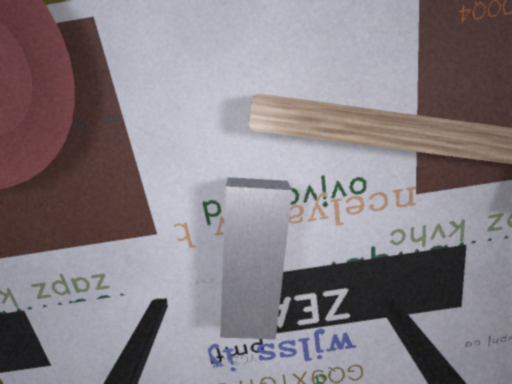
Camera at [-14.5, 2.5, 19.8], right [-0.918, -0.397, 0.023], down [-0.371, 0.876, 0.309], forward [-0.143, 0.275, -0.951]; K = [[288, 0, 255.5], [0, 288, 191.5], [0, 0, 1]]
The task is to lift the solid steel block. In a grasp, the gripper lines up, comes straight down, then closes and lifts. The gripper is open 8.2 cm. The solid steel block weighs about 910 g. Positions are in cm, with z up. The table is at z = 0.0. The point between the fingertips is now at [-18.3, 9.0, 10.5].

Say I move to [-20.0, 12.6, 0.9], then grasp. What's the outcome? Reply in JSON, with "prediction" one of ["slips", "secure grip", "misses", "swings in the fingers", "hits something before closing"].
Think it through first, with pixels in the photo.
Open fingertips: [208, 260] and [318, 260]
Their height above the table: 0.9 cm
Way in: clear.
The fingers overlap it by 1.4 cm from their tips.
Width at the pads: 4.2 cm
Once gripped, the pads press on it head-on.
Weight: about 910 g
Center of mass: [252, 261], 0.0 cm horizontally from the middle of where it's gripped
The pads can hold that.
Answer: {"prediction": "secure grip"}
